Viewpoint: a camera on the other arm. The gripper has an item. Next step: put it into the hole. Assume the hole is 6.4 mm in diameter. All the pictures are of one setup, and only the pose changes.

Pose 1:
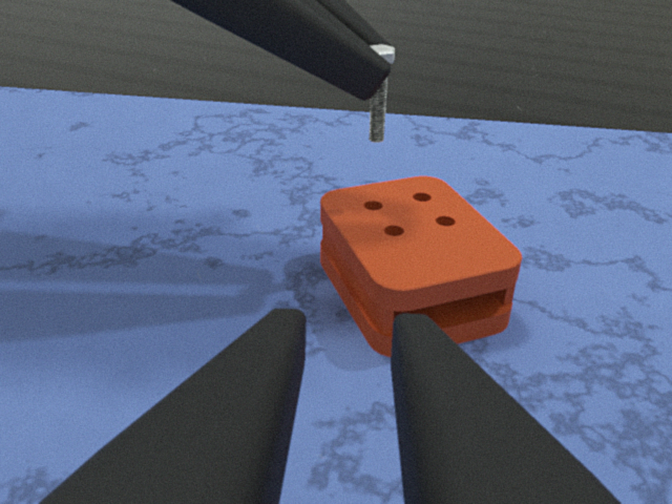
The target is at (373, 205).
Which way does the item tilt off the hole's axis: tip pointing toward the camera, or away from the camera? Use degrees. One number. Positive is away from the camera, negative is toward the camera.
0.0
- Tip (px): (376, 139)

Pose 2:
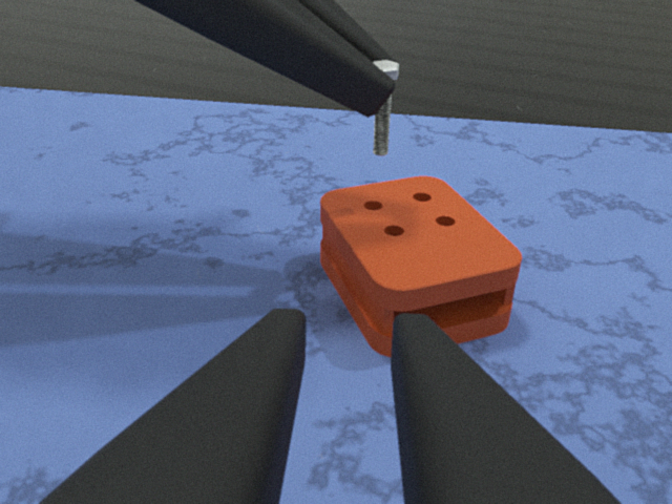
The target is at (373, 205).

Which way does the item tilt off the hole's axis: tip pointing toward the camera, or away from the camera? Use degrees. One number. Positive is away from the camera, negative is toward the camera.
2.1
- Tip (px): (380, 152)

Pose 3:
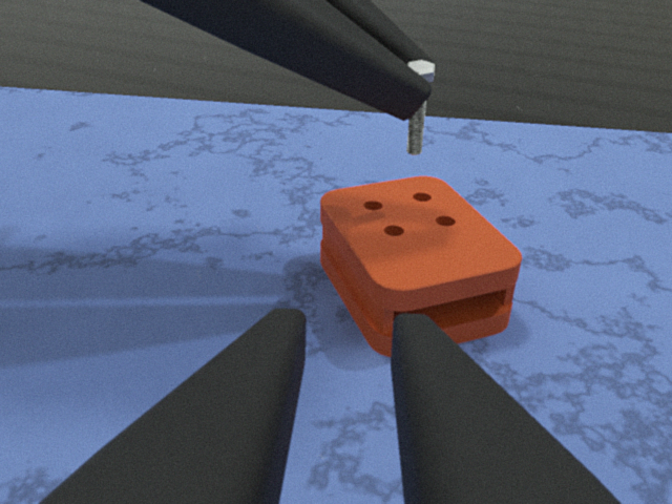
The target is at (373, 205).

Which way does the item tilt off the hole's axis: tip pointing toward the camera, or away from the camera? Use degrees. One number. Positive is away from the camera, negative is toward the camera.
7.7
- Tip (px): (414, 151)

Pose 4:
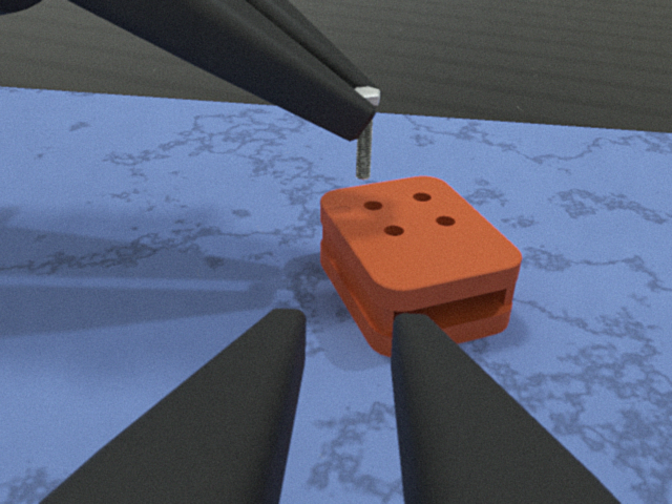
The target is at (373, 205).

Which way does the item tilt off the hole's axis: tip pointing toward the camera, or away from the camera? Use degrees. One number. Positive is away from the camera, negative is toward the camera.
-0.9
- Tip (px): (362, 176)

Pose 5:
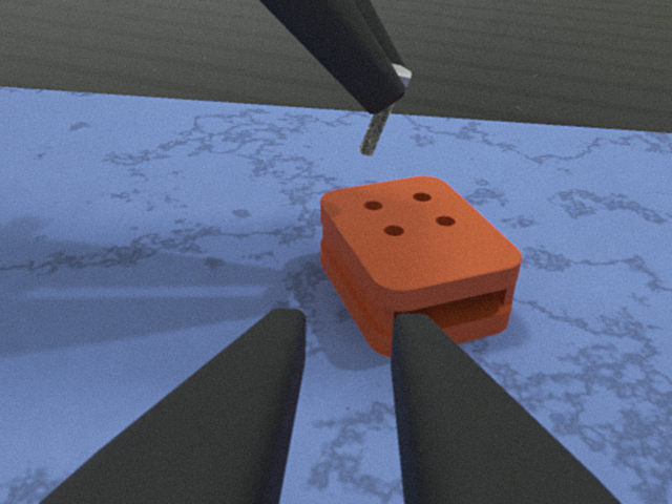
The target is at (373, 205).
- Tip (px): (365, 152)

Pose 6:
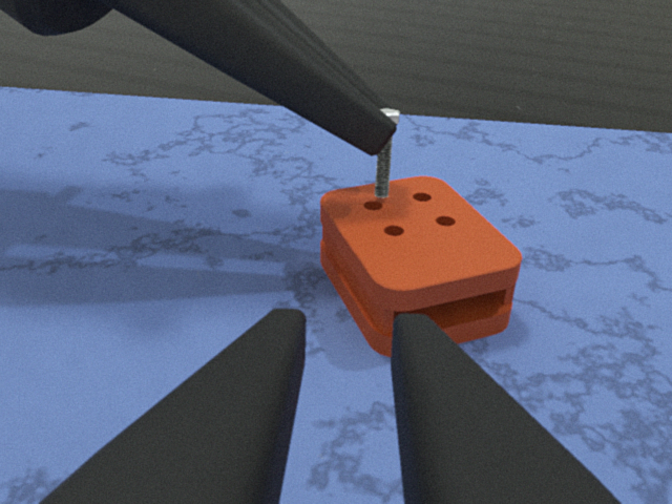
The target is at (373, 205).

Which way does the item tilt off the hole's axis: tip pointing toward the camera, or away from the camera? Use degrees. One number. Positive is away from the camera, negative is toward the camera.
-10.0
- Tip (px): (381, 195)

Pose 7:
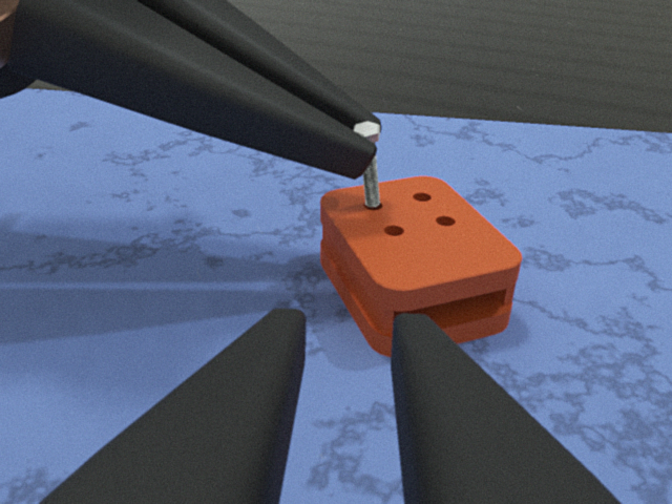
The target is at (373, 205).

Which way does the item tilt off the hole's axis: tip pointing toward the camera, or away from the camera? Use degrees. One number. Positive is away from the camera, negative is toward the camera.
6.9
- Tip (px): (372, 203)

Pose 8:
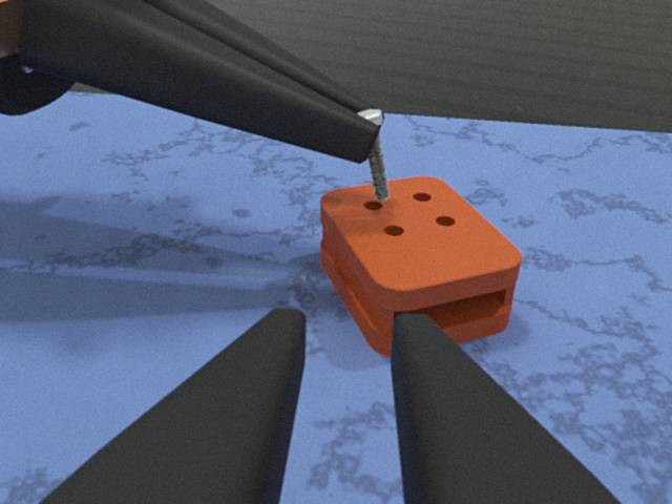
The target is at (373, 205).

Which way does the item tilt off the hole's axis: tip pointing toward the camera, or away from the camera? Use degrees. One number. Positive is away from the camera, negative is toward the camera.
-5.8
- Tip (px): (382, 198)
